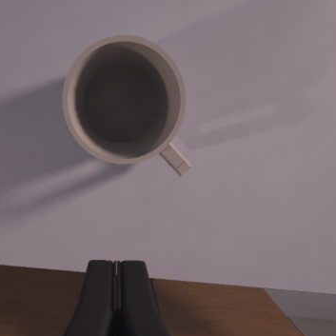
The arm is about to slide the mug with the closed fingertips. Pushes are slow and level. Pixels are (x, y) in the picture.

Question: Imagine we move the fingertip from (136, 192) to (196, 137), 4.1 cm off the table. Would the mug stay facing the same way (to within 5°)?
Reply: No.
